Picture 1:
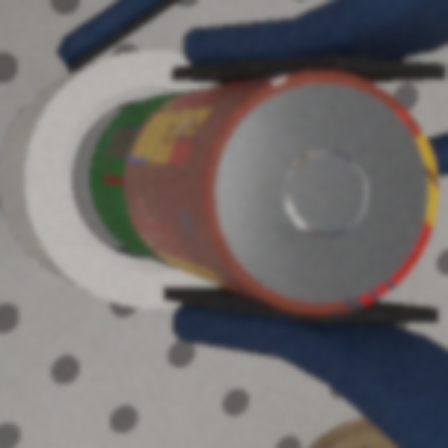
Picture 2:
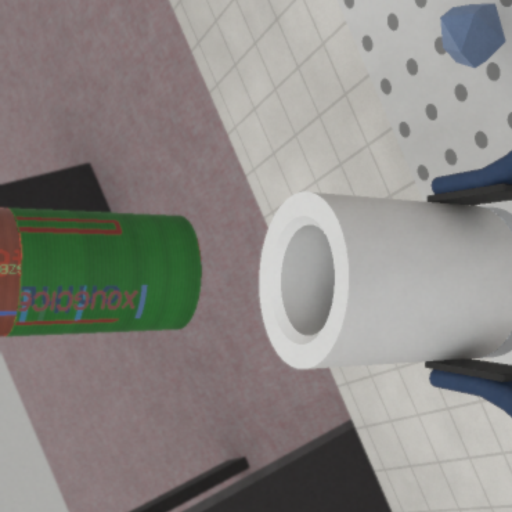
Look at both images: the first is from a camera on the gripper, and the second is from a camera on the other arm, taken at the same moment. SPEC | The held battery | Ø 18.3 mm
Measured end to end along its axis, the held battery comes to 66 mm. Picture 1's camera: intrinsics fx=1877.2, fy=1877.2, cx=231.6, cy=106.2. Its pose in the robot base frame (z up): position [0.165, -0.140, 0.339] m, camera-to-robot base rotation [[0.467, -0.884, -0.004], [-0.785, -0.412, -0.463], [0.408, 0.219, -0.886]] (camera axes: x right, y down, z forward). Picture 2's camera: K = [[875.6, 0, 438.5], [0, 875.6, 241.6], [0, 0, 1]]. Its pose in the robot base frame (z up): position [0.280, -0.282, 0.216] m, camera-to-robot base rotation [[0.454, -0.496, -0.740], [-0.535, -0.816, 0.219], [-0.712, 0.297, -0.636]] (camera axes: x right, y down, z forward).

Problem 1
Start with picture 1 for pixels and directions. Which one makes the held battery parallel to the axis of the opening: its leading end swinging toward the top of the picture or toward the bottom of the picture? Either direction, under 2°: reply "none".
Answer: none
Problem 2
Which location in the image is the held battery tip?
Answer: (172, 177)
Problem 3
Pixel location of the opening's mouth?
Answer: (153, 179)
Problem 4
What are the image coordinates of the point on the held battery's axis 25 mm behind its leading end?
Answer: (217, 182)
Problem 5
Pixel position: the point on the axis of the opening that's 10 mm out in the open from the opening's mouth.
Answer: (167, 179)
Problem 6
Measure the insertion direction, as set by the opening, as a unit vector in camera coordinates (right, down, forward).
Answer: [-0.20, 0.03, 0.98]
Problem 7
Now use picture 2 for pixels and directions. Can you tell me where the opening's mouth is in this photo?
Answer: (300, 280)
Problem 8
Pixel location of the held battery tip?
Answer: (180, 272)
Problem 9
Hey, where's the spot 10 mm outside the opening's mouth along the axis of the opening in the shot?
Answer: (248, 279)
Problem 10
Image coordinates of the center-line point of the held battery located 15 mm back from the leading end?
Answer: (83, 272)
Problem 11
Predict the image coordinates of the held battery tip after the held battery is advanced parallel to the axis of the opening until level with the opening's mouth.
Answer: (297, 274)
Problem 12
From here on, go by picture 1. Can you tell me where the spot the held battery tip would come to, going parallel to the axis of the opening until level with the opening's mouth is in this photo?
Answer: (142, 176)
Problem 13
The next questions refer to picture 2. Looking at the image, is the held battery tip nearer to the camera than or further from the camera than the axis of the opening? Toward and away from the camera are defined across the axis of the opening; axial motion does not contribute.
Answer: further
